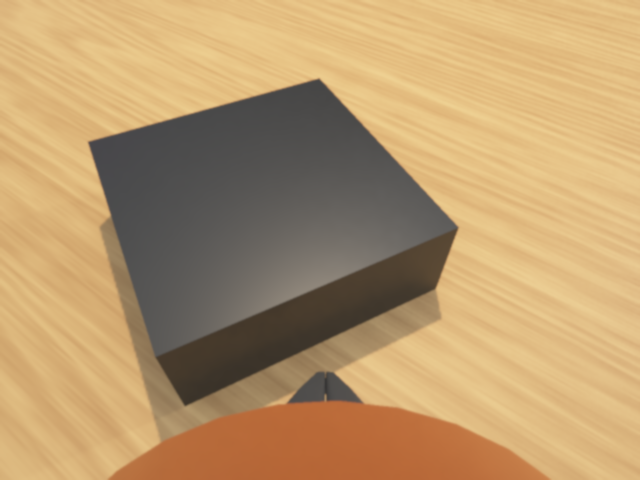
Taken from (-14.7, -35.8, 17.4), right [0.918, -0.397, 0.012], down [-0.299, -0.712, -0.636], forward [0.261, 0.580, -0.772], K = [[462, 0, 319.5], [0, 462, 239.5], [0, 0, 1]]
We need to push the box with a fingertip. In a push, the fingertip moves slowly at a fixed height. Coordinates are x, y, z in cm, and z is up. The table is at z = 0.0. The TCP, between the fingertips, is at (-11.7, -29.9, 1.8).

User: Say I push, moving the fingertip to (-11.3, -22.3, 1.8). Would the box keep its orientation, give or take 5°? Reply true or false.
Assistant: true

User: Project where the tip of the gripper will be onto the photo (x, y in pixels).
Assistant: (267, 224)

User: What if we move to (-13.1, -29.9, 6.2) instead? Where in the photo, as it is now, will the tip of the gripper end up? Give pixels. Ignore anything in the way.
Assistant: (282, 329)

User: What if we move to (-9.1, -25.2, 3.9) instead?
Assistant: (340, 223)
